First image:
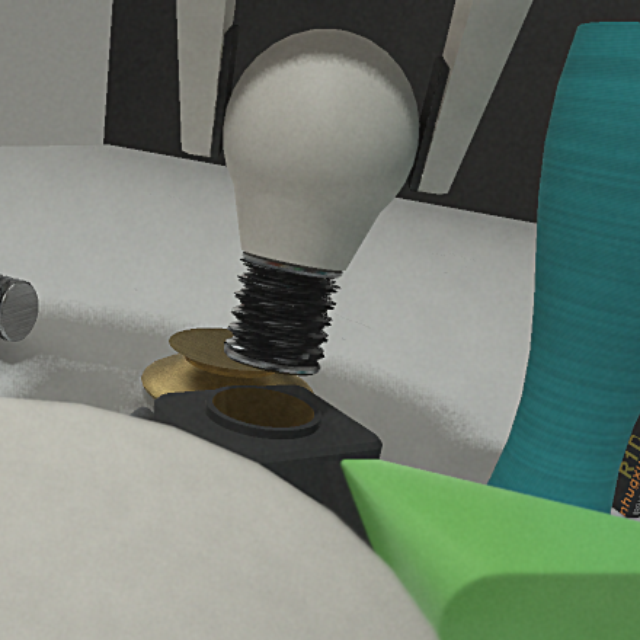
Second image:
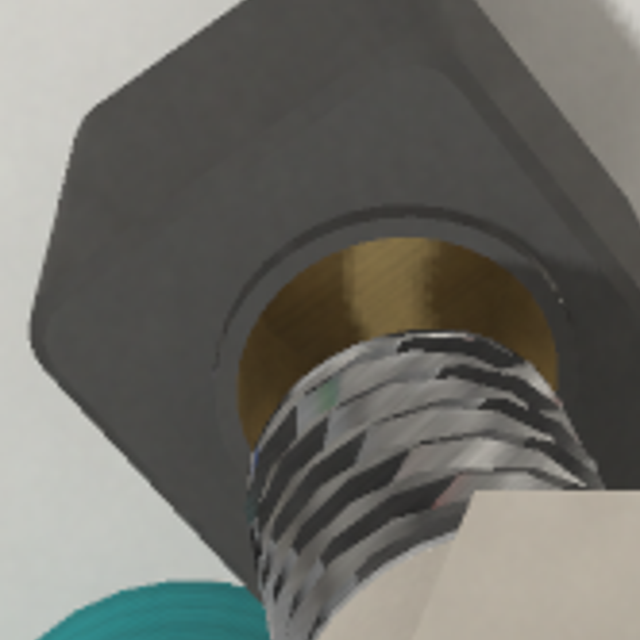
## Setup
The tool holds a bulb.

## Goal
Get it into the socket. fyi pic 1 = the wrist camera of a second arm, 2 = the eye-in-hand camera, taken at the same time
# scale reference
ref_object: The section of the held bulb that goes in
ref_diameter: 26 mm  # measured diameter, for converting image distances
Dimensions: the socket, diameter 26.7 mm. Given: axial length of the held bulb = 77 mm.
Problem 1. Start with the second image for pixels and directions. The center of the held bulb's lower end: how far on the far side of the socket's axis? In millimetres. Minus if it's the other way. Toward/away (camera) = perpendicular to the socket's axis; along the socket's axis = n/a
0.2

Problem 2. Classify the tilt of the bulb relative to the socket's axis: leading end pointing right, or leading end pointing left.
left

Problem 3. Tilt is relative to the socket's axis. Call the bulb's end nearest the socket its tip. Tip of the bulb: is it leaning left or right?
Left.

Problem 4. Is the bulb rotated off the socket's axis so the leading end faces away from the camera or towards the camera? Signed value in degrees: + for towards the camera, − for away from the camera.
3.6
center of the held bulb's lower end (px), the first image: (271, 362)
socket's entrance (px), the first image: (263, 406)
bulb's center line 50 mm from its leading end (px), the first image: (315, 157)
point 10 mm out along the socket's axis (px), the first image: (269, 370)
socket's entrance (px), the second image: (399, 384)
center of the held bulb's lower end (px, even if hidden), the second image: (408, 467)
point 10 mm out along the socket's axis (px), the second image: (408, 449)
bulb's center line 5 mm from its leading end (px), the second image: (421, 506)
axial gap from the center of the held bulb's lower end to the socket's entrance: 12.3 mm
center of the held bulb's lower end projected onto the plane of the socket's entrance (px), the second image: (396, 387)
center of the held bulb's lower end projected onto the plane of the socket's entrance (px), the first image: (264, 406)

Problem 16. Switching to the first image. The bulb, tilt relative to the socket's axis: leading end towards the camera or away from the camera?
towards

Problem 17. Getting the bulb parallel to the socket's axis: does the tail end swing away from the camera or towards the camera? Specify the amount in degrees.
towards, 6.8°
